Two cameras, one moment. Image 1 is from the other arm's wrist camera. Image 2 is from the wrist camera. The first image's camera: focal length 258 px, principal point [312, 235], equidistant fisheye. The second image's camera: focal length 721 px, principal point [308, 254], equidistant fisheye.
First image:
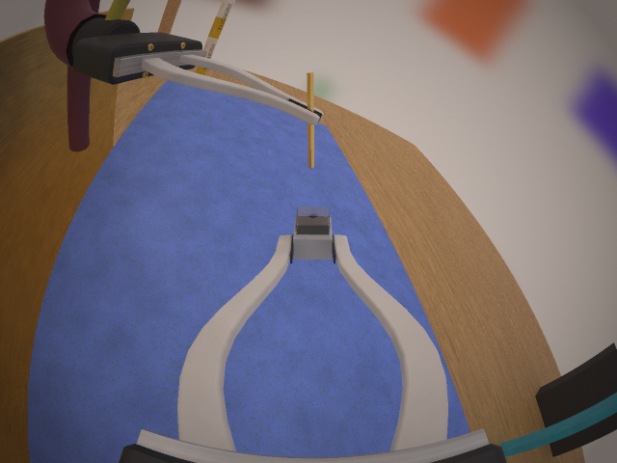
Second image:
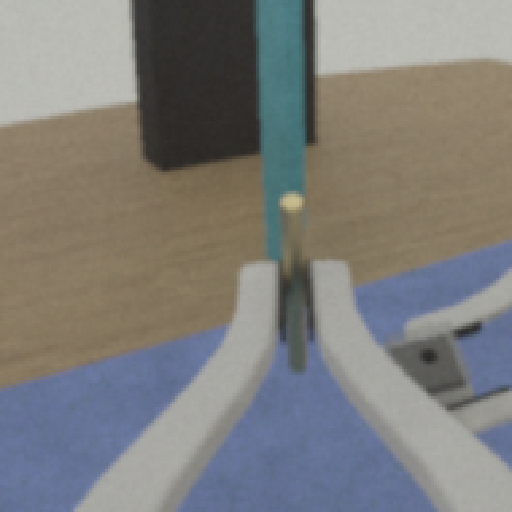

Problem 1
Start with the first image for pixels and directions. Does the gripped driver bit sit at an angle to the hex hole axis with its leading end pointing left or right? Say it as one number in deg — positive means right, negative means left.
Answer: 0
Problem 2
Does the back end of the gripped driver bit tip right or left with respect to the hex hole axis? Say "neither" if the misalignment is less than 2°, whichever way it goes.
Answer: neither
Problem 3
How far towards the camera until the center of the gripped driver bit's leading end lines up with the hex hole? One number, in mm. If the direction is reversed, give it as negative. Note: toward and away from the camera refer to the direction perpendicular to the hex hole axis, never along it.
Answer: 35.6
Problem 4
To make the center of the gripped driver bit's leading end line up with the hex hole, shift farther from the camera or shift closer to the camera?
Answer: Closer
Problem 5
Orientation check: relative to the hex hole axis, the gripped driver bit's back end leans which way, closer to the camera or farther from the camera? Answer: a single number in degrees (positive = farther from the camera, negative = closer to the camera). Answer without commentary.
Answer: 0
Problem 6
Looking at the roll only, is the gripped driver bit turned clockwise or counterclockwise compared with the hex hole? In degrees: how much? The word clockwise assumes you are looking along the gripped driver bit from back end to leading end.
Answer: Hard to tell from this view: probably between 29° clockwise and 10° counterclockwise. I'd look again from closer, or from another side.
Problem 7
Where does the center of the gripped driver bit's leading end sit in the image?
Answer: [311, 167]
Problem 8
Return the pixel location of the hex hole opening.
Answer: [313, 215]
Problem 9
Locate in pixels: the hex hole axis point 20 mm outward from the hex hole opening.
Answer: [312, 181]
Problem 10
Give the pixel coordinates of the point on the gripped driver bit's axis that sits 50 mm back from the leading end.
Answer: [310, 87]
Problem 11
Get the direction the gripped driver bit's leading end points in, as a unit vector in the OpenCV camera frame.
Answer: [0.01, 0.80, 0.60]
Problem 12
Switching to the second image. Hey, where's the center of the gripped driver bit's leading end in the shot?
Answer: [297, 366]
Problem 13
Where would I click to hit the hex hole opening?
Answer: [429, 355]
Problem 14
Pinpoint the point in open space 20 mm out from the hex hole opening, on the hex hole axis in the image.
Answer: [440, 314]
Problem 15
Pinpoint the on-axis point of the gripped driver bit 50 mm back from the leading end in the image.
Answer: [293, 234]
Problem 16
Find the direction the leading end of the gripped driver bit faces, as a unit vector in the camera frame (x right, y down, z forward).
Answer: [0.00, 0.60, 0.80]
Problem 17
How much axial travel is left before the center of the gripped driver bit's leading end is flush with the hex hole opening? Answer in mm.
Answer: 13.6 mm
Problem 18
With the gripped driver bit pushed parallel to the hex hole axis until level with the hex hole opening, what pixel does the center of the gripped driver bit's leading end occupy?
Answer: [298, 391]
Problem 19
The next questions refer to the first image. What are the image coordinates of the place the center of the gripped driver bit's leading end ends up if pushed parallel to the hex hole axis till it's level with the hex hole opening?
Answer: [311, 186]
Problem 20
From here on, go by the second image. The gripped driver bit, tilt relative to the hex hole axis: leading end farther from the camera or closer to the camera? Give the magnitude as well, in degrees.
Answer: 0°
